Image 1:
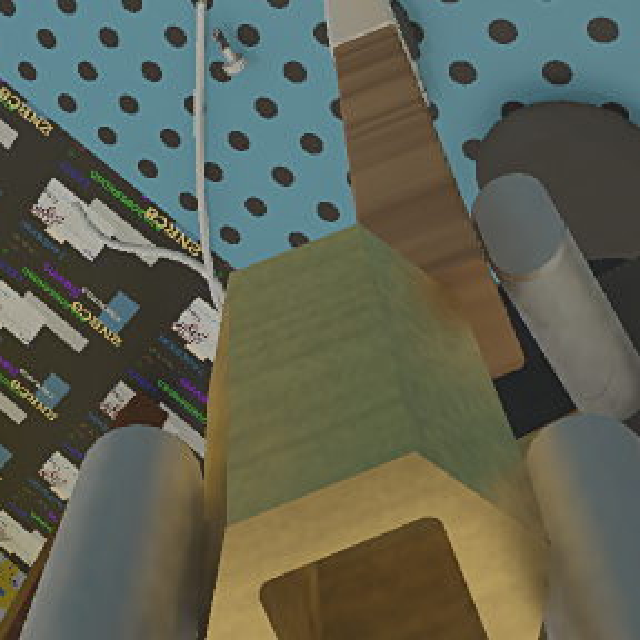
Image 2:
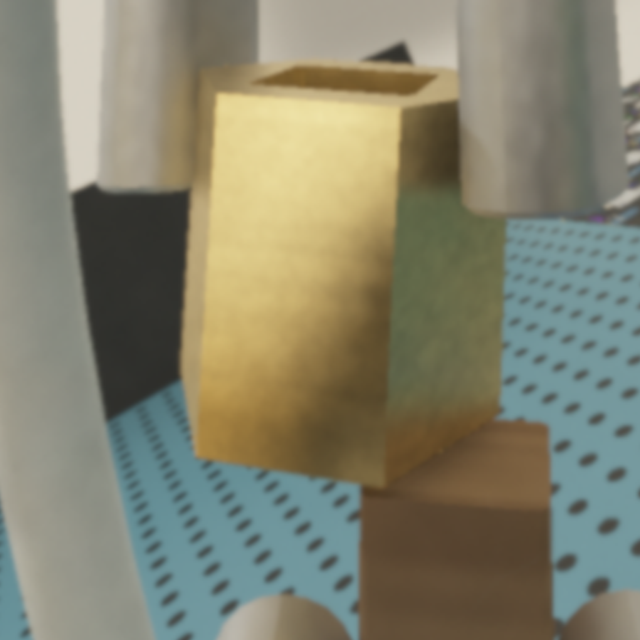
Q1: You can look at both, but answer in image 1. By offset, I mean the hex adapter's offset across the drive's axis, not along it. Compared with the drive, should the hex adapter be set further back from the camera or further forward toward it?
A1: Further back

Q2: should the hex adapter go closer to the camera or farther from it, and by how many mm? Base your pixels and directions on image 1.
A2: farther from the camera, 2.2 mm

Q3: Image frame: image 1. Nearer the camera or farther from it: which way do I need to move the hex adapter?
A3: Farther from it.

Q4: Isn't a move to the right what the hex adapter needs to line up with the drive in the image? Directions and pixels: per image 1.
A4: Yes

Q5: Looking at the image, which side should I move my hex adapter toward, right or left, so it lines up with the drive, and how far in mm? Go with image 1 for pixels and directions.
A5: Right, 11.3 mm

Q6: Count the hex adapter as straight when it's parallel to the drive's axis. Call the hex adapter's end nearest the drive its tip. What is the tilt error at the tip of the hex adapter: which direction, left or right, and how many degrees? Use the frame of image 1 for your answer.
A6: Left, 4°

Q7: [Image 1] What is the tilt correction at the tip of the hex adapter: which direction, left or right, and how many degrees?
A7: Right, 4°

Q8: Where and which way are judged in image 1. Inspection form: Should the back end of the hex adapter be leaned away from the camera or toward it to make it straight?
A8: The back end should be leaned 3° toward the camera.

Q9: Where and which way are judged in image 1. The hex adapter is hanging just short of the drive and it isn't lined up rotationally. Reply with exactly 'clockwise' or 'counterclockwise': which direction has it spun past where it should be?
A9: clockwise

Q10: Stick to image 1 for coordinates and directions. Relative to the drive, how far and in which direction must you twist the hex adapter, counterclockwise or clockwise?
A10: Twist it 2° counterclockwise.
